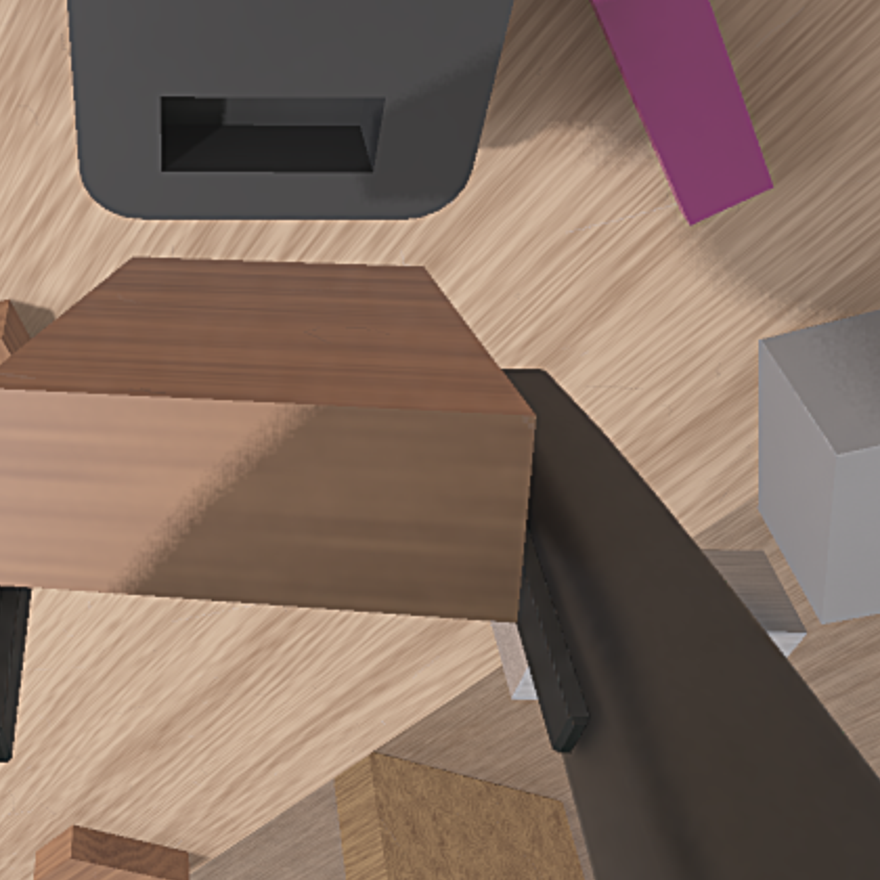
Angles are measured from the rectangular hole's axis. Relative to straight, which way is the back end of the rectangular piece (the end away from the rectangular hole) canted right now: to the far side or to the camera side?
Camera side

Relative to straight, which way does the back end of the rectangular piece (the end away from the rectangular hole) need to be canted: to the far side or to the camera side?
Far side

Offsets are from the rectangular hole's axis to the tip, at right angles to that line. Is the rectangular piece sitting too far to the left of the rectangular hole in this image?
Yes

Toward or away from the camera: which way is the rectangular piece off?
Toward the camera

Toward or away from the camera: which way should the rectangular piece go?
Away from the camera

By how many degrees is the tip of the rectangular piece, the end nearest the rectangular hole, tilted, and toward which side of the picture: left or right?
2.8° to the right

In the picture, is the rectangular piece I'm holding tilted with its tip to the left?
No

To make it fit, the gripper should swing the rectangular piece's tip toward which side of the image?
Left
